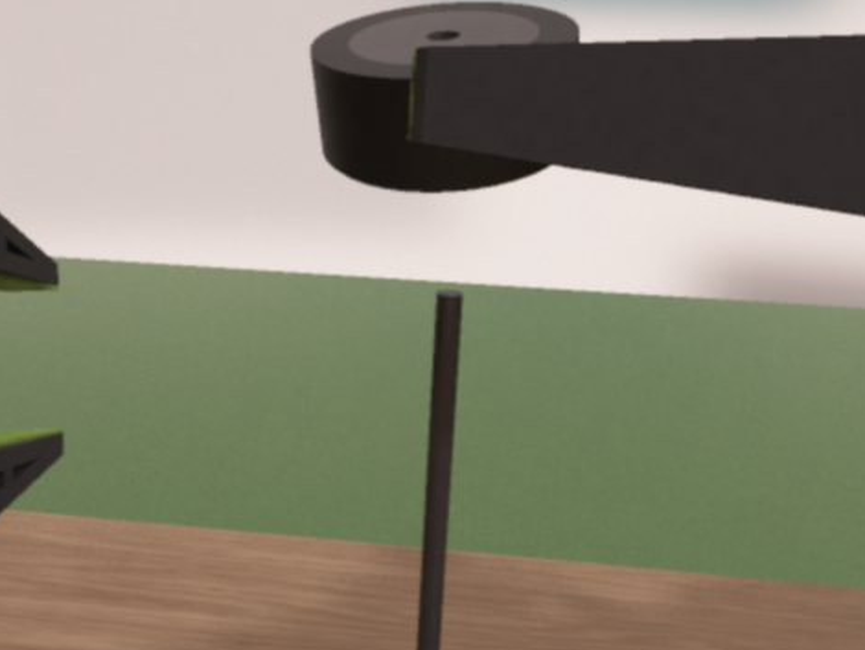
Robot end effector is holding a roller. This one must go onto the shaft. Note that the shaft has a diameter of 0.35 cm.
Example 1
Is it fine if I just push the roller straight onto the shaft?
No. Swing the roller's upper end 6° right and 17° away from the camera, pivoting on its lower end. Shift the roller 1 mm right and 1 mm away from the camera. Then slide it straight on.
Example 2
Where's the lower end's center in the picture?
(448, 143)
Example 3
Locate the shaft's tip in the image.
(449, 292)
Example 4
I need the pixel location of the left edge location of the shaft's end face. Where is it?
(436, 292)
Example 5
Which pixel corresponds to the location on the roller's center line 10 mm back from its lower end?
(444, 63)
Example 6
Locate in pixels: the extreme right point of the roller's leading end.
(576, 136)
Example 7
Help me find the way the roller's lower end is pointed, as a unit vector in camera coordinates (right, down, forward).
[0.09, 0.84, 0.53]
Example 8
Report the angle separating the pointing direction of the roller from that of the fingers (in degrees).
103°
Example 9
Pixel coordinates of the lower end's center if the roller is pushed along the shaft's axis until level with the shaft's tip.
(439, 294)
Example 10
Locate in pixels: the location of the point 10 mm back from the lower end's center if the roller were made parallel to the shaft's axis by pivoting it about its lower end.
(453, 59)
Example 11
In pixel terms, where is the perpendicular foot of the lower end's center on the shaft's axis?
(458, 142)
